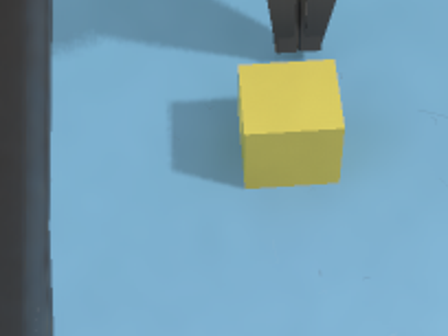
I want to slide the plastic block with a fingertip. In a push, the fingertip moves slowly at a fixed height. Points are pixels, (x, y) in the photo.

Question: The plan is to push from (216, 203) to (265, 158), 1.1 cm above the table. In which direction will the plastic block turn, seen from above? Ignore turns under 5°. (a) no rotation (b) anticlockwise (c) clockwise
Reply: a
